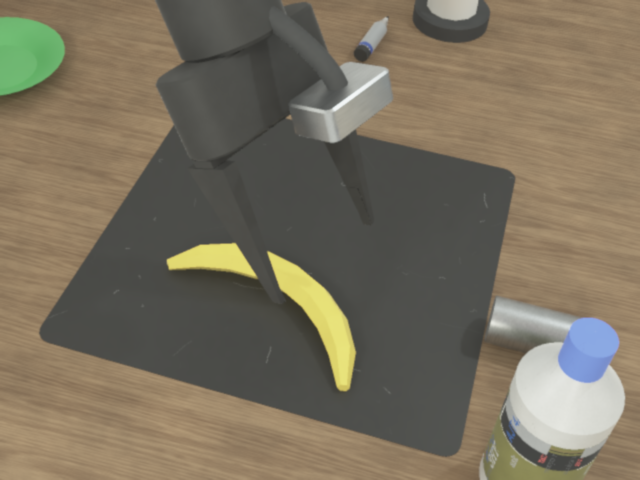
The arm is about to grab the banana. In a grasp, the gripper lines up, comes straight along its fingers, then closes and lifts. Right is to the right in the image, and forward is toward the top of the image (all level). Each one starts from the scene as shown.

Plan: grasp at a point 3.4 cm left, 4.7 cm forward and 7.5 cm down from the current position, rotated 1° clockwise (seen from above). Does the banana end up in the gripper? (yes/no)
yes

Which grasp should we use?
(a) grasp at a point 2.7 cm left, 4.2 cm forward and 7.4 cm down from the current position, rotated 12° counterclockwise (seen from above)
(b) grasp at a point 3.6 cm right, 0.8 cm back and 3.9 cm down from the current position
(a)

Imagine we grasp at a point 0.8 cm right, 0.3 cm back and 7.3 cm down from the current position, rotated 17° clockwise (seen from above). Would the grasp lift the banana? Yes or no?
Yes
